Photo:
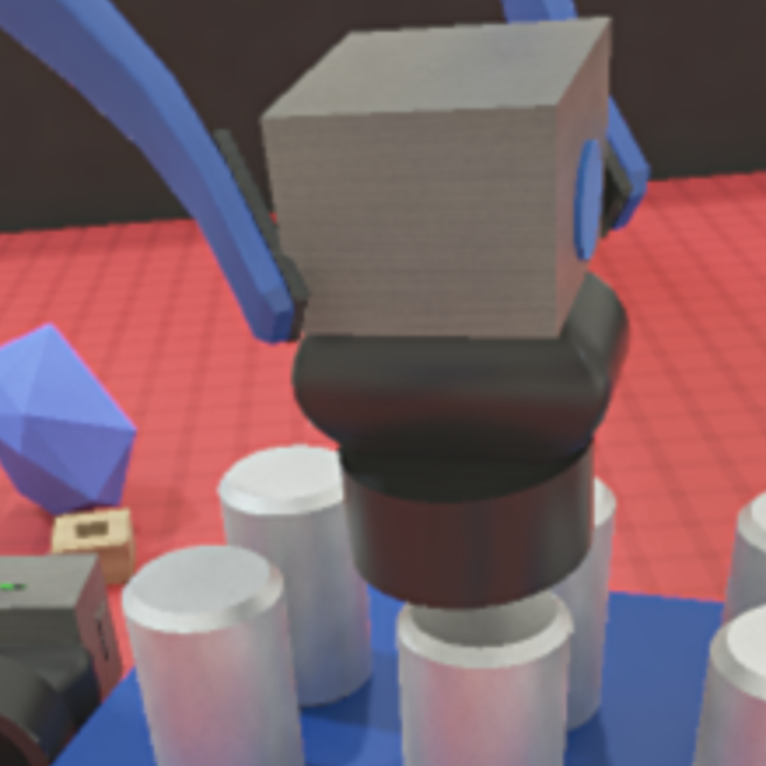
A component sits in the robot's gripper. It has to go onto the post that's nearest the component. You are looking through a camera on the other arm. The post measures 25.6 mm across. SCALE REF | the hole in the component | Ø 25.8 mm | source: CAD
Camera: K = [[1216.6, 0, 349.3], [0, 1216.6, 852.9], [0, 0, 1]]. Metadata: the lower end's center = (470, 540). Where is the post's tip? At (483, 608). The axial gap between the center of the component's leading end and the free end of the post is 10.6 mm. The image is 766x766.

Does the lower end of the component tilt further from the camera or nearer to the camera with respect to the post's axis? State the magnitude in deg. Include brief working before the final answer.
If it were straight, the component would be seen about 63° from end-on
It's seen about 58° from end-on
Its top leans 63 - 58 = 5° nearer to the camera, so its lower end points further from the camera
=> 5° further

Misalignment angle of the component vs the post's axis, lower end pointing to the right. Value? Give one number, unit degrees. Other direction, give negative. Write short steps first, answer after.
Lower end at (470, 540)
50 mm back along its center line: (447, 148)
If it were straight, that would be at (469, 136)
The difference has a component of 21.8 px to the left
At about 8.95 px/mm, that's 21.8 / 8.95 = 2.4 mm
Its top leans asin(2.4 / 50) = 3° that way, so its lower end points to the right
=> 3
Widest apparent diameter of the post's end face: 148 px
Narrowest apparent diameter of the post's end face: 75 px
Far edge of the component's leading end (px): (470, 478)
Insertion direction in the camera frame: [0.07, 0.75, 0.66]
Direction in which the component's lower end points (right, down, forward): [0.12, 0.69, 0.72]
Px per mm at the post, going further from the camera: 3.5
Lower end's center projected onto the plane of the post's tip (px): (470, 607)
